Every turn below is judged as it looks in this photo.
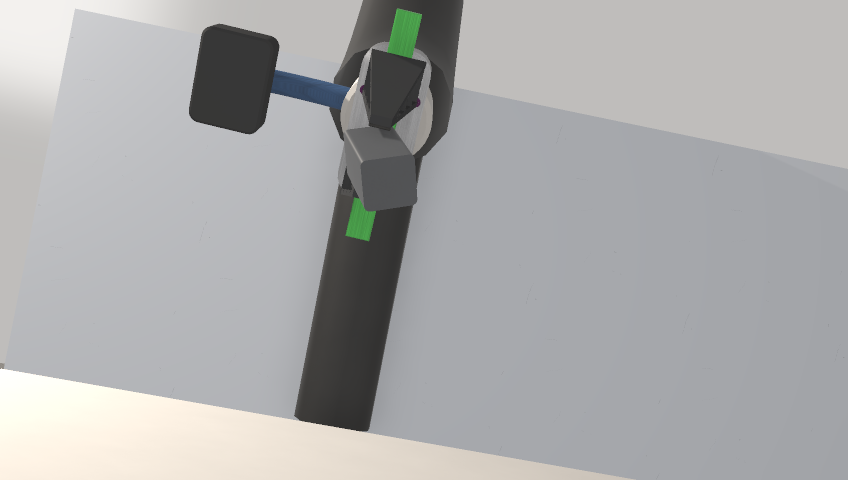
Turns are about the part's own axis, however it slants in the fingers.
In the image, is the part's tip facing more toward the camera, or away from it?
Toward
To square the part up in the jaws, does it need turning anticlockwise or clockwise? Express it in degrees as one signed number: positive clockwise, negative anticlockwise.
+18
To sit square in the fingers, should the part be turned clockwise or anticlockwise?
Clockwise
